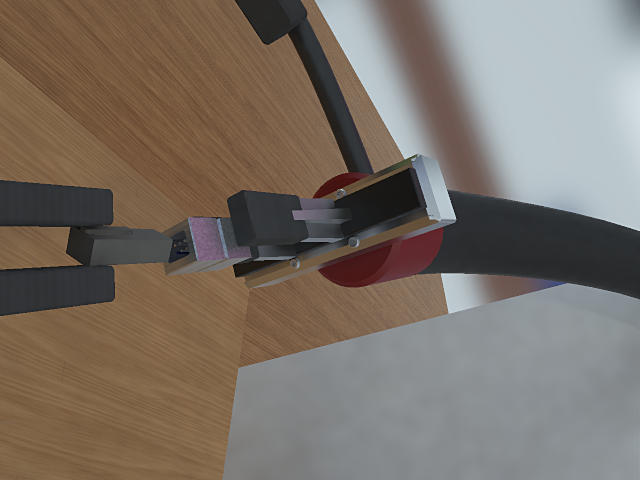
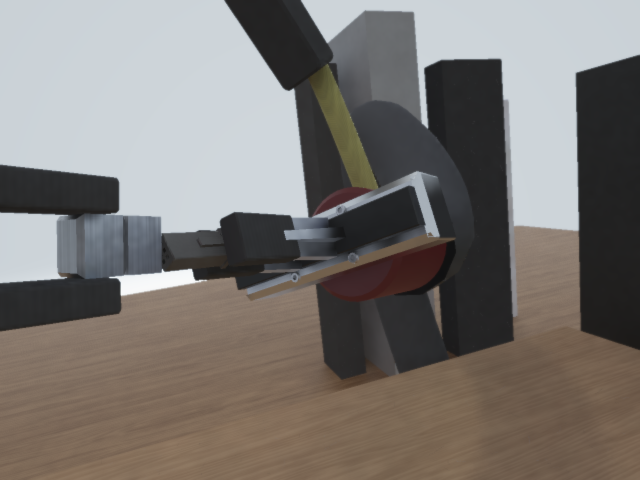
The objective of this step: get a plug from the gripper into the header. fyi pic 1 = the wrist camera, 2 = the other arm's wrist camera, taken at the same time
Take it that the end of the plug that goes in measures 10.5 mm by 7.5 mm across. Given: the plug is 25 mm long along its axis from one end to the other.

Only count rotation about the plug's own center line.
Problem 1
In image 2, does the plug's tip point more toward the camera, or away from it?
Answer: Toward
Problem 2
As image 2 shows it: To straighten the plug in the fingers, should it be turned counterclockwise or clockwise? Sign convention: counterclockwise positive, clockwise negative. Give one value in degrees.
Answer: -20
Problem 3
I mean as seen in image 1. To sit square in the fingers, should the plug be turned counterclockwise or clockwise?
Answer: Counterclockwise
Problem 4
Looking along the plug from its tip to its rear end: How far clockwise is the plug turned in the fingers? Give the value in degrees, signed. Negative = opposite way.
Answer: -20
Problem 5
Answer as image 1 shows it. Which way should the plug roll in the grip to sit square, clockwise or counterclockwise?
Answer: Counterclockwise
